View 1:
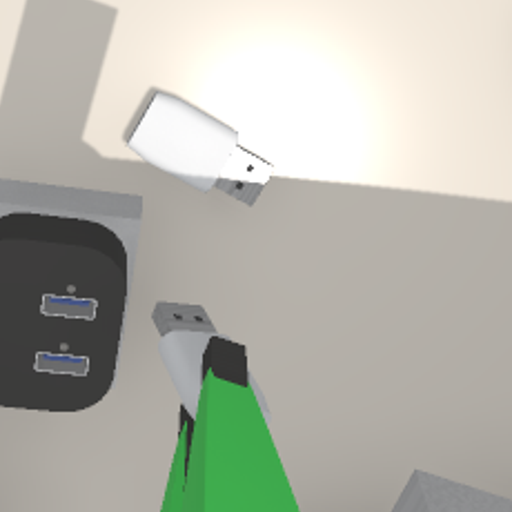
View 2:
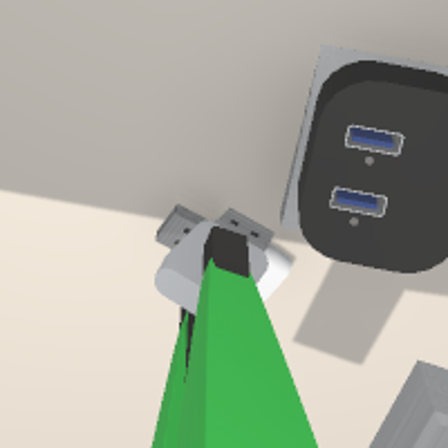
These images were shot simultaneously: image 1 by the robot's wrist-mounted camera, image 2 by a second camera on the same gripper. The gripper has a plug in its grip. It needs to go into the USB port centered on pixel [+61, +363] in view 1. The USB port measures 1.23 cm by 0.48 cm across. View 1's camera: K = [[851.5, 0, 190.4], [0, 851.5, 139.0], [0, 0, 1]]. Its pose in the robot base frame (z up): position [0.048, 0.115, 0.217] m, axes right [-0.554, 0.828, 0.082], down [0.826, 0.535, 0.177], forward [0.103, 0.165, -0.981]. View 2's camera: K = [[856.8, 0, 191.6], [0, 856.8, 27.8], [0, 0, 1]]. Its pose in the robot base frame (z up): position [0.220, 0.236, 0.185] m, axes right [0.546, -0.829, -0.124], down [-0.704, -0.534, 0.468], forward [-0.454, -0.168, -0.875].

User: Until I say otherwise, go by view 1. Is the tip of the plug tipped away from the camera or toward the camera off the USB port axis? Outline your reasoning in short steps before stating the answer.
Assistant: Tip at (176, 310)
10 mm back along its center line: (191, 338)
If it were straight, that would be at (178, 335)
The difference has a component of 3.7 px away from the camera
At about 3.84 px/mm, that's 3.7 / 3.84 = 1.0 mm
Its rear end leans asin(1.0 / 10) = 6° that way, so its tip points toward the camera
Answer: Toward

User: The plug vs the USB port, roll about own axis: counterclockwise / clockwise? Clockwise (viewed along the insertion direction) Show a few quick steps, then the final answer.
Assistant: Across its tip, its midline runs from (153, 308) to (199, 312)
Matched to the USB port, that would run from (152, 312) to (200, 308)
So it's rolled about 11° clockwise
Answer: Clockwise

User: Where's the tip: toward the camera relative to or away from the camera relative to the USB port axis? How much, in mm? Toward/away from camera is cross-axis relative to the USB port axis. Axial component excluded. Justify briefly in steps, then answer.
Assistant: View 1: tip at (176, 310), USB port at (61, 363)
View 2: tip at (248, 227), USB port at (374, 140)
Let g be the gap along the axis, d the offset away from view 1's camera, and s the offset to the right in view 1
s ≈ 26.9 mm
In view 1 it looks -14.8 mm out along the axis: 0.59 g + 0.81 d - 0.08 s = -14.8
In view 2 it looks 13.5 mm out along the axis: 0.43 g - 0.85 d - 0.31 s = 13.5
Solving: g = 8.2 mm, d = -21.6 mm
Answer: 21.6 mm toward

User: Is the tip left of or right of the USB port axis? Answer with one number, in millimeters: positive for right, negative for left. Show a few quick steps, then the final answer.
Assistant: Tip at (176, 310), USB port at (61, 363)
Gap along the axis ≈ 8.4 mm
Pushed straight in, it lands at (175, 291)
Its miss has a component of 110.1 px right
Scale that way ≈ 4.09 px/mm
Offset = 110.1 / 4.09 = 26.9 mm
Answer: 26.9

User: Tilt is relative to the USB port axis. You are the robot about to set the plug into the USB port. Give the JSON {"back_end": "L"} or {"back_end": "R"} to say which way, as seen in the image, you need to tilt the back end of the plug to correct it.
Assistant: {"back_end": "L"}

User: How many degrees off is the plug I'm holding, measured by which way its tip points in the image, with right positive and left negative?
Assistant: -17°

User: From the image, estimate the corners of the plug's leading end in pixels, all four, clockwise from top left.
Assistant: (157, 300), (202, 305), (195, 320), (150, 316)

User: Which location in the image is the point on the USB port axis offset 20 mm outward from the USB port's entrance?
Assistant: (54, 417)

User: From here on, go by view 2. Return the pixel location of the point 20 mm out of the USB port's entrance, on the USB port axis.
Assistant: (384, 180)

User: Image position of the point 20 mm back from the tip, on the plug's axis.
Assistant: (218, 262)

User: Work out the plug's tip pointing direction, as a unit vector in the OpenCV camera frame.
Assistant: [0.38, -0.16, 0.91]

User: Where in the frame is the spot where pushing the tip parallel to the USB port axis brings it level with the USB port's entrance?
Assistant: (250, 209)

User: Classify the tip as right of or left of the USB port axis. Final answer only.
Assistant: Left

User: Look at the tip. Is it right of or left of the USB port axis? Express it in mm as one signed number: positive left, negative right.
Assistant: 30.4

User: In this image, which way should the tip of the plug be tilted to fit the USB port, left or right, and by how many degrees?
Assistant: Left, 16 degrees

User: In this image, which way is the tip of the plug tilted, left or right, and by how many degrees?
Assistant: Right, 16 degrees
